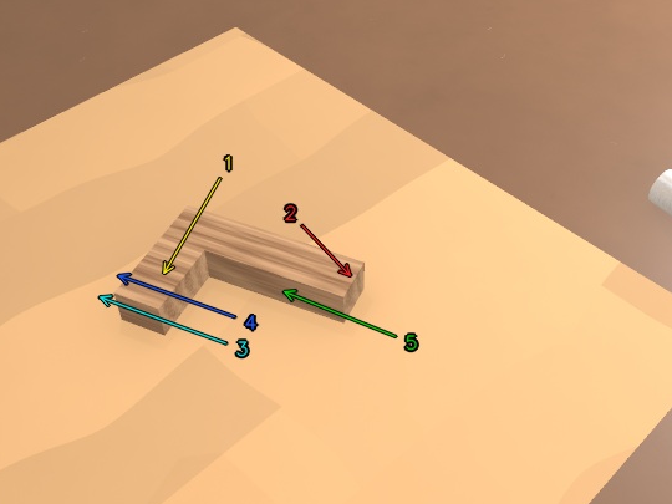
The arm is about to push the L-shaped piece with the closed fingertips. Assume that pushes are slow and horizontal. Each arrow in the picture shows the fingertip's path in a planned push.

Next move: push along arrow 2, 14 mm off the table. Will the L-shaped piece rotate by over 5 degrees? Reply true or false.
true
